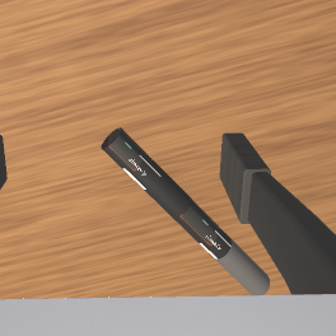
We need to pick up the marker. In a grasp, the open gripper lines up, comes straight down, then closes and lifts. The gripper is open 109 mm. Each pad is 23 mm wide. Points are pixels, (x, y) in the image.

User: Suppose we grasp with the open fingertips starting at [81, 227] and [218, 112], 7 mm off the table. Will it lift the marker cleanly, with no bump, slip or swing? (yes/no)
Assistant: yes
